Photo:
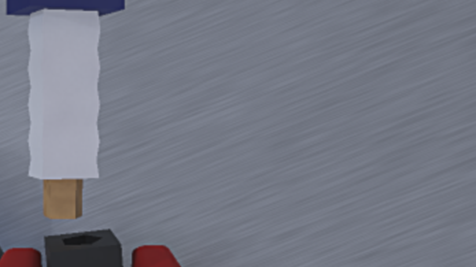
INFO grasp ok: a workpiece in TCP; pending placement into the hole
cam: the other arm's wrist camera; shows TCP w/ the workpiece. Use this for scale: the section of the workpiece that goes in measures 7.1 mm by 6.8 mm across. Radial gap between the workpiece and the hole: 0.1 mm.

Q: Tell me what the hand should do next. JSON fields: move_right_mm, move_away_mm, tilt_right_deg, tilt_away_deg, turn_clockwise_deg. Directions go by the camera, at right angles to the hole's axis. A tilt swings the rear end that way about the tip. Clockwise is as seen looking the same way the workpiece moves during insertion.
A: {"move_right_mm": 2.8, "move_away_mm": -6.7, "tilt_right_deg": -5, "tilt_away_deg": -5, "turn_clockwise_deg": 13}
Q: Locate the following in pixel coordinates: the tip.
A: (63, 217)
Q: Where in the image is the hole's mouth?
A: (81, 240)
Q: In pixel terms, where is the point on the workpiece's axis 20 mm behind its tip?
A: (63, 105)
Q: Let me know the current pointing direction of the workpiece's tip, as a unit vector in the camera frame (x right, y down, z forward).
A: [0.00, 0.99, 0.14]
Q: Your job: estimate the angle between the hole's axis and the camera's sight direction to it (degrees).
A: 76
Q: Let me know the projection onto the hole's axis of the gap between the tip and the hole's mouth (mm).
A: 3
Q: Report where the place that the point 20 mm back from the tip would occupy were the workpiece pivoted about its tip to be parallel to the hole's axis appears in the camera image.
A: (52, 106)
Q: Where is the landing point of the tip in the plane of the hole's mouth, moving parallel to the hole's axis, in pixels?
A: (64, 232)
